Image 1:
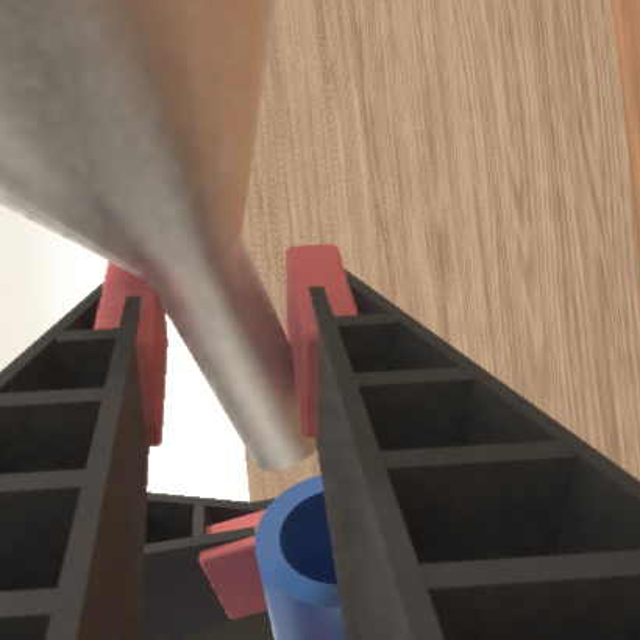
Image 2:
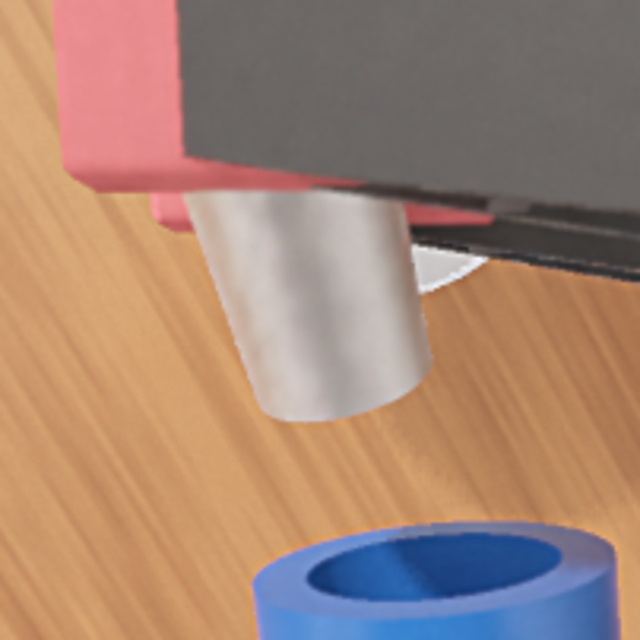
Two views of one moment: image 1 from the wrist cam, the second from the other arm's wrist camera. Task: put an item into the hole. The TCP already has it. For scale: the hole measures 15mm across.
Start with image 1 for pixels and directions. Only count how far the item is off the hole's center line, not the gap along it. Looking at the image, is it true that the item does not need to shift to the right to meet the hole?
No
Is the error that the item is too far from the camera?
Yes
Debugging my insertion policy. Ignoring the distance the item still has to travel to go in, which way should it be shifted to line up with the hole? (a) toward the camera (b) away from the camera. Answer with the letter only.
a
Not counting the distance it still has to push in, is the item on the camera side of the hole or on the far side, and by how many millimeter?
On the far side, 3.8 mm.
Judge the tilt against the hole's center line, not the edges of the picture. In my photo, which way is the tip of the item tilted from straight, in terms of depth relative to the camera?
Toward the camera
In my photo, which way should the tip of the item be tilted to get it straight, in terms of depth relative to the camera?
Away from the camera
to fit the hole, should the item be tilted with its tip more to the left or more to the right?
left
